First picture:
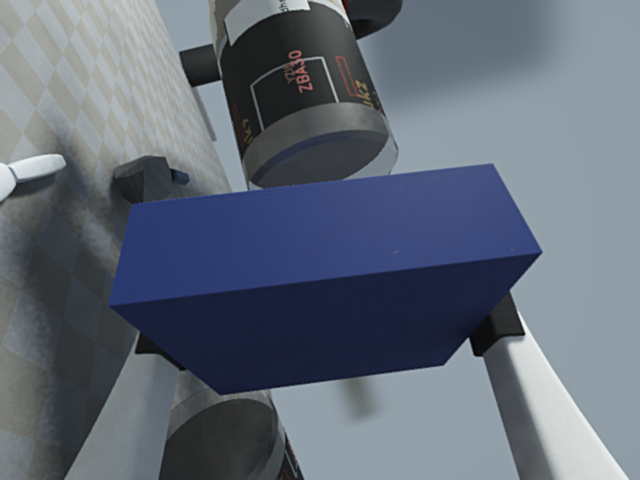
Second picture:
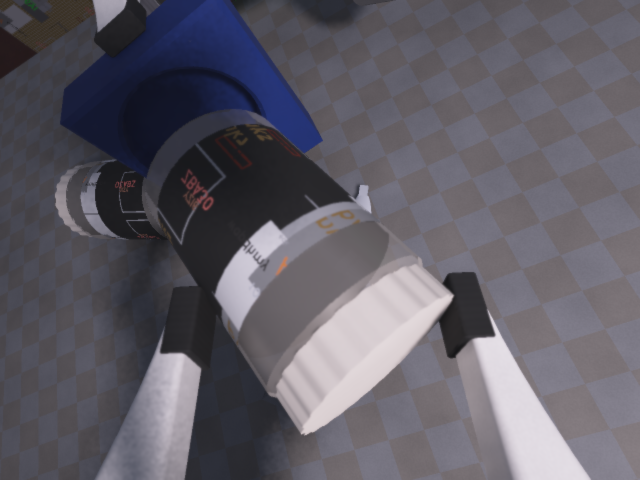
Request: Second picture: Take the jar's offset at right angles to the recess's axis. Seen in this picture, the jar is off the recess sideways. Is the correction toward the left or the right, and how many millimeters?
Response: Toward the left, 4.8 mm
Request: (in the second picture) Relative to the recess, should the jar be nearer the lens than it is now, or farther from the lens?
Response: Farther
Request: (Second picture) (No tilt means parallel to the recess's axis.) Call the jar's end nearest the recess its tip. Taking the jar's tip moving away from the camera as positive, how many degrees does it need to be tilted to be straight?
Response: -2°
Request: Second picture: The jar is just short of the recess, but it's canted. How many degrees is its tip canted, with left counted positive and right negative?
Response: +19°
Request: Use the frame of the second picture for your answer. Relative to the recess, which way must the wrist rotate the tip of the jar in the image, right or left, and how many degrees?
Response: Right, 19 degrees
